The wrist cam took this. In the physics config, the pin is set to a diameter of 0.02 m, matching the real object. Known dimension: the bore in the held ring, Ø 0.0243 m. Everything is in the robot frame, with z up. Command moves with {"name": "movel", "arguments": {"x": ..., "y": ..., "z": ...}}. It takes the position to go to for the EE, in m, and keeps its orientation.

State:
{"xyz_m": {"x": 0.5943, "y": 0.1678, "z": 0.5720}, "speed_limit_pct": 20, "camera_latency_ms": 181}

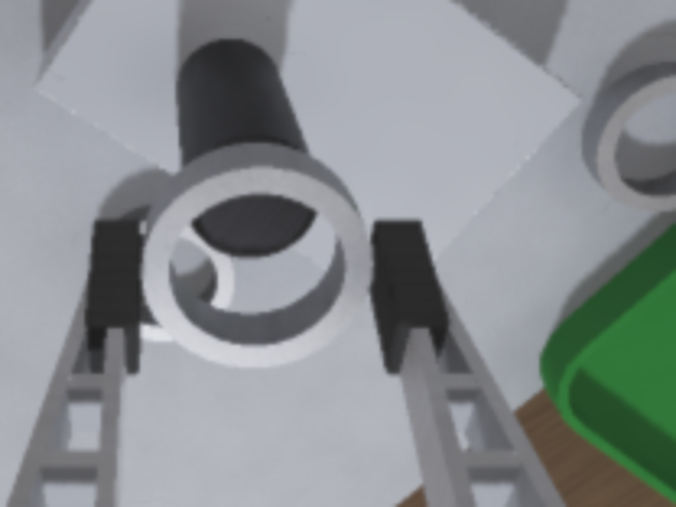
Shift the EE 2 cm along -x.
{"name": "movel", "arguments": {"x": 0.5743, "y": 0.1678, "z": 0.5720}}
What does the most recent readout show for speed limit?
20%
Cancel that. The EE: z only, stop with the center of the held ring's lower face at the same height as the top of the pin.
{"name": "movel", "arguments": {"x": 0.5943, "y": 0.1678, "z": 0.5715}}
